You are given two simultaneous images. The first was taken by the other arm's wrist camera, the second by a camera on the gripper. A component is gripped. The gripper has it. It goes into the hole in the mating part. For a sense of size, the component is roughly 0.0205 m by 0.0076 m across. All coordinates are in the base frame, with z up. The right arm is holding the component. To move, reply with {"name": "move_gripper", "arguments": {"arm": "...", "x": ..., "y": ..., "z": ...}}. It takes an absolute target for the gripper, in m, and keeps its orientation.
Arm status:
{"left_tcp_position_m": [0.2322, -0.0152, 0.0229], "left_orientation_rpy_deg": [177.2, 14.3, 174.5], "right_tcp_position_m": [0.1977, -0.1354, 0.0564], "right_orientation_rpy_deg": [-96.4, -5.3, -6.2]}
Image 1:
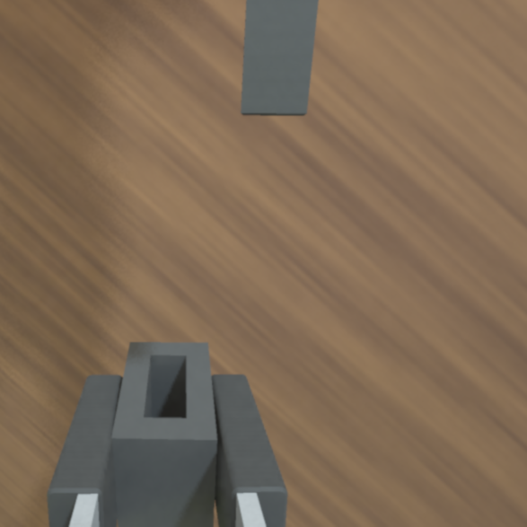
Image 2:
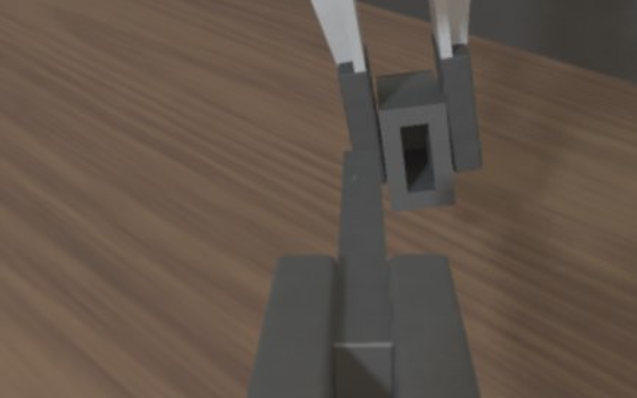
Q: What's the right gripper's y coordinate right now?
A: -0.1354
